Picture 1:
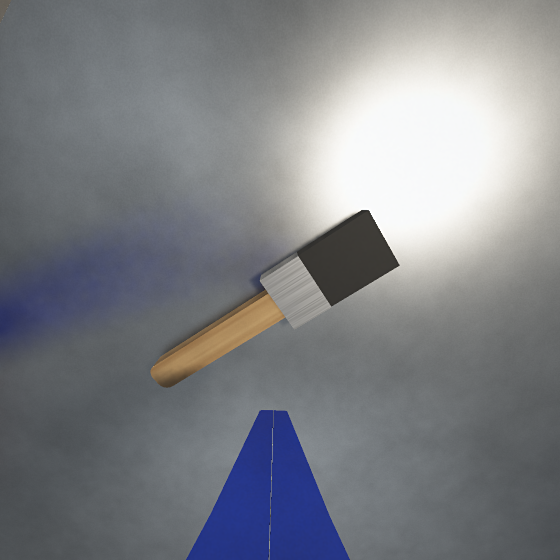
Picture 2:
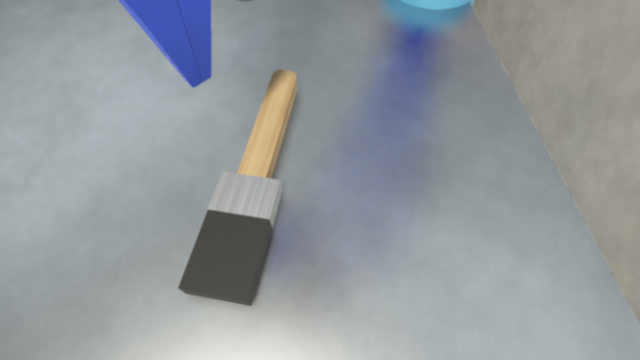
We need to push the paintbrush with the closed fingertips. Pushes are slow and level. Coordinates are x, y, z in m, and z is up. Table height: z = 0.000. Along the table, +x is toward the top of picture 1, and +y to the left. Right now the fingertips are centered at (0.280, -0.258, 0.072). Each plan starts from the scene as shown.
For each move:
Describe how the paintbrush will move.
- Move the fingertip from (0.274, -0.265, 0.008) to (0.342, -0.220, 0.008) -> It slides, and turns clockwise by about 45° (seen from above).
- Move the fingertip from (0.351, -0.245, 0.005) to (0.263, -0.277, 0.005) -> It slides, and turns clockwise by about 40° (seen from above).
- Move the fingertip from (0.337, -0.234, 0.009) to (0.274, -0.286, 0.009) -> It slides, and turns clockwise by about 35° (seen from above).
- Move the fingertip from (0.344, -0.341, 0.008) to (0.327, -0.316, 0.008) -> It slides along with almost no turn.
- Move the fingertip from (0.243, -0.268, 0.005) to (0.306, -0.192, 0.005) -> It slides, and turns clockwise by about 30° (seen from above).
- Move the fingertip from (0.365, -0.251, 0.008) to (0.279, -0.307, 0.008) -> It slides, and turns clockwise by about 40° (seen from above).
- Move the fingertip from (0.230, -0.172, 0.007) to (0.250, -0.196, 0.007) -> It slides along with almost no turn.
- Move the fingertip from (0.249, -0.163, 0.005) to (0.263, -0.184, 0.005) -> It slides along with almost no turn.
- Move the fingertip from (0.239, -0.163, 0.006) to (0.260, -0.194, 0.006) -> It slides along with almost no turn.
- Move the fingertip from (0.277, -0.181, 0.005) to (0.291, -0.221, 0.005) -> It slides along with almost no turn.
